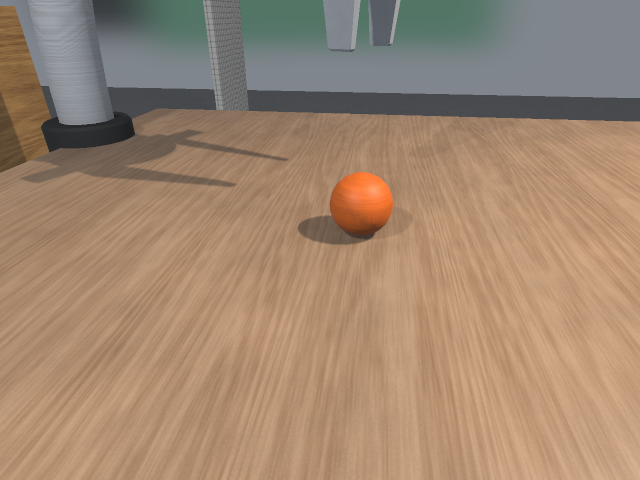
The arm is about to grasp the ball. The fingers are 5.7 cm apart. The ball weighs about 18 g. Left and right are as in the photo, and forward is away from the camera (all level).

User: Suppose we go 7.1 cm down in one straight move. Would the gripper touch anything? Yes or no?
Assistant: No
